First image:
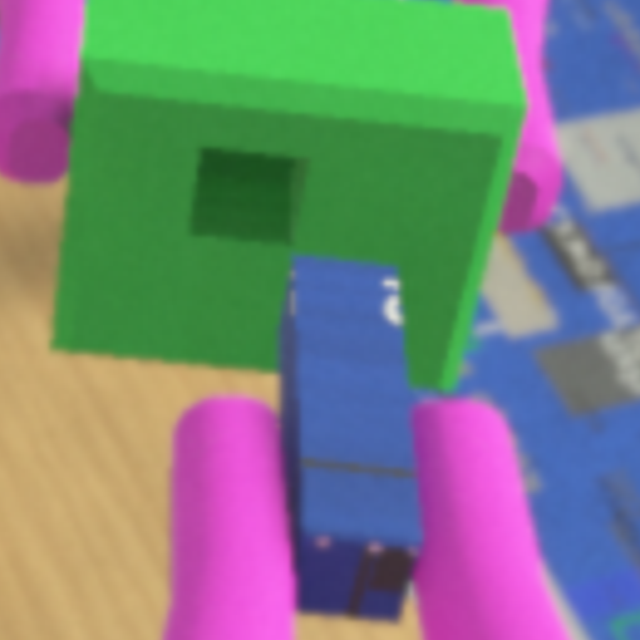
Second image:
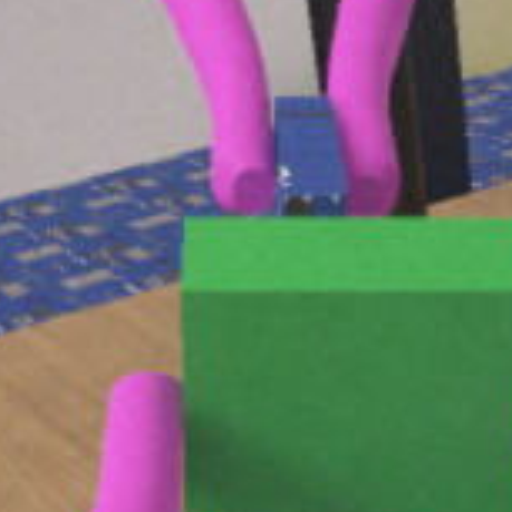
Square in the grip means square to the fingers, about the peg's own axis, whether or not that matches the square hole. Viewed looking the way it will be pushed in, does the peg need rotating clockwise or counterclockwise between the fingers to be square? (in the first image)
counterclockwise
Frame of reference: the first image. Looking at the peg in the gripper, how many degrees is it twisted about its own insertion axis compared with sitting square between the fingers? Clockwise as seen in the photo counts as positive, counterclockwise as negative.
5.9°
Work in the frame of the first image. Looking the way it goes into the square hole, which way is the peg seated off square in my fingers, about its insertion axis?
Clockwise
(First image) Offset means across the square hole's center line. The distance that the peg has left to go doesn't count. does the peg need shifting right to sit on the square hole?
no
